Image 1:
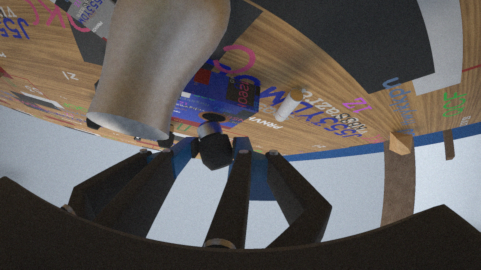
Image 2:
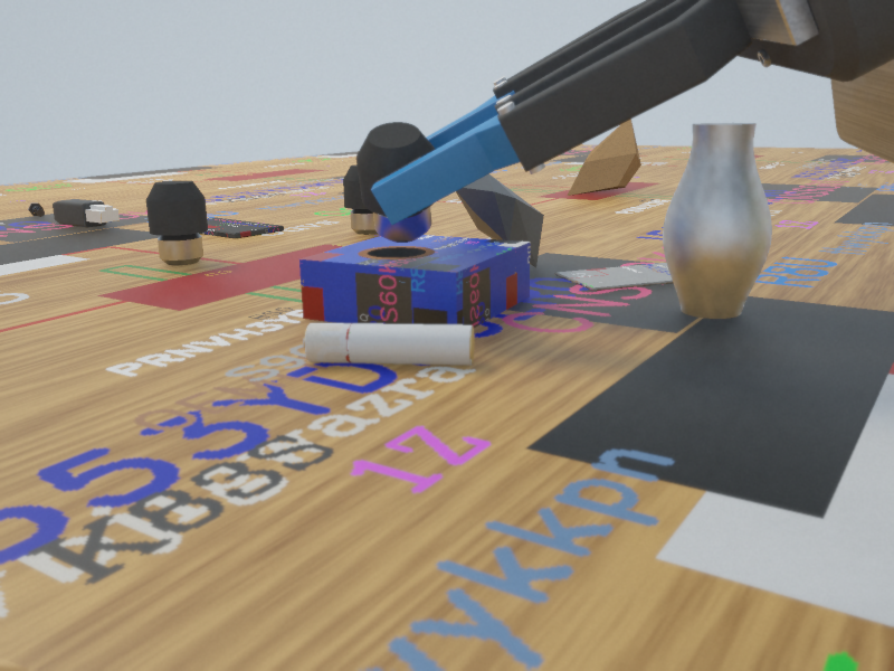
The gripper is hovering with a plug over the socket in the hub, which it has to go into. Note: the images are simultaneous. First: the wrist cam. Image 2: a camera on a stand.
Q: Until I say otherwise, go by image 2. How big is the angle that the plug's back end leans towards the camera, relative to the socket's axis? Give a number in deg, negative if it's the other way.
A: 26

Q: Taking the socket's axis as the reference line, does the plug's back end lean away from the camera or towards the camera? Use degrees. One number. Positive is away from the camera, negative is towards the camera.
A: -26

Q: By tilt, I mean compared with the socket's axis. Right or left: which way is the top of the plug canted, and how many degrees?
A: Left, 4 degrees

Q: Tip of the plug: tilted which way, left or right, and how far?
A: 4° to the right

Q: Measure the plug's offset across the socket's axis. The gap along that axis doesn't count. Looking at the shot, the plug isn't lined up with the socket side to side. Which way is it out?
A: Right

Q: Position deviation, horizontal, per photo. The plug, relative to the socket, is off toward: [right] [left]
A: Right

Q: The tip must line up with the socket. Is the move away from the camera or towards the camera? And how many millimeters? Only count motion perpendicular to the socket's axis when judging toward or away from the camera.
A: Towards, 4 mm

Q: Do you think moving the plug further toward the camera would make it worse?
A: No
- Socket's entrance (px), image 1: (214,117)
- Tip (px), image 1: (207,124)
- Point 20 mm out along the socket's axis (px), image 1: (210,142)
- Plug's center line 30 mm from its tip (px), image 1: (219,160)
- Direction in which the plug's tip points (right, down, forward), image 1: [-0.34, -0.91, 0.23]
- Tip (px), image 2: (404,231)
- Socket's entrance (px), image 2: (396,252)
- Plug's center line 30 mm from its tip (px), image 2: (395,150)
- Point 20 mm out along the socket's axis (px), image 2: (394,190)
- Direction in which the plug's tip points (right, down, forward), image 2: [0.05, 0.74, 0.67]
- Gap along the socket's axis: 6 mm
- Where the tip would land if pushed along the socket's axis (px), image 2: (404,250)
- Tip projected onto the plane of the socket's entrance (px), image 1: (208,116)

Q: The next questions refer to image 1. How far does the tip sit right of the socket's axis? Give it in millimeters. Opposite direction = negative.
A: -4

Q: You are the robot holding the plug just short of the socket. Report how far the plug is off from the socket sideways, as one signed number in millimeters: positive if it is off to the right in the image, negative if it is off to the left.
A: -4 mm
